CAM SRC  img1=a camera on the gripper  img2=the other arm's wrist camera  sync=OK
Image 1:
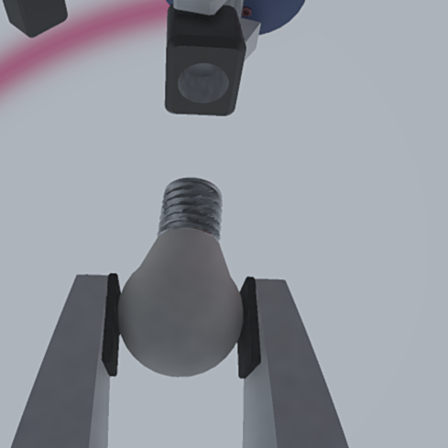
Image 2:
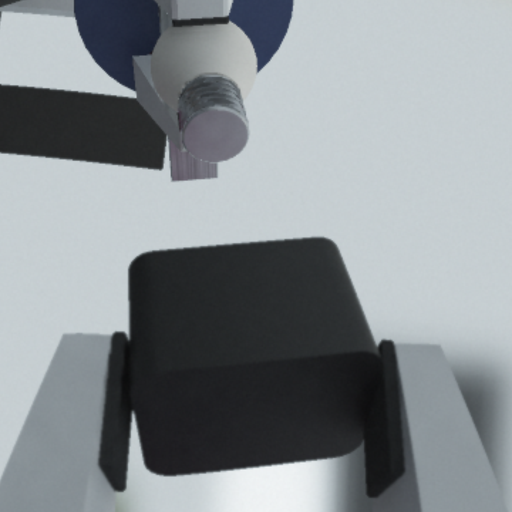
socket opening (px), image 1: [203, 83]
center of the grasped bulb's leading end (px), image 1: [193, 194]
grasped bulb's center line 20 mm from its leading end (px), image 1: [185, 271]
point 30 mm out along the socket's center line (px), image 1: [208, 156]
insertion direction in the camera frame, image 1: [0.02, -0.86, 0.51]
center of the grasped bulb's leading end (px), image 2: [216, 136]
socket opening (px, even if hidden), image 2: [236, 291]
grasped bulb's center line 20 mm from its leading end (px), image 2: [207, 86]
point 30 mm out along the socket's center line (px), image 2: [214, 183]
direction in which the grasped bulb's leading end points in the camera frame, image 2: [0.08, 0.75, -0.66]
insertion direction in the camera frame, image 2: [0.09, 0.67, -0.73]
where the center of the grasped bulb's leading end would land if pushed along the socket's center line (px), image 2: [246, 270]
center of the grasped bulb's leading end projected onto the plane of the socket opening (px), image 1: [189, 87]

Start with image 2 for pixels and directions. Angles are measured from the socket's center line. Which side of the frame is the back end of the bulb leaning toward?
Right

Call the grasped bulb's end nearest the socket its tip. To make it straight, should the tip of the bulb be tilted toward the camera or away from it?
The tip should be tilted 6° toward the camera.

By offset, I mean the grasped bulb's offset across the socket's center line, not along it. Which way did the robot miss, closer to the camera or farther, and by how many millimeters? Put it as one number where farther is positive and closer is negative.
-3.7 mm

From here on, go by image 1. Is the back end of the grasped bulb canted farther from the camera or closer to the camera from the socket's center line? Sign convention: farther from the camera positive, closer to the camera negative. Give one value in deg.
0

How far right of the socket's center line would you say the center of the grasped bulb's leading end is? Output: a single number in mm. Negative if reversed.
-4.2

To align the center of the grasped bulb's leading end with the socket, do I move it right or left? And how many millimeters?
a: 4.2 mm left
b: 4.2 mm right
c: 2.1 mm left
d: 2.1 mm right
b

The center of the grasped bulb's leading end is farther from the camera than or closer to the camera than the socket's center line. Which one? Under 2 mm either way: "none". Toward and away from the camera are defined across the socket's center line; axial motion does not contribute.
none

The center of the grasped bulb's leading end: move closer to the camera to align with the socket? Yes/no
yes
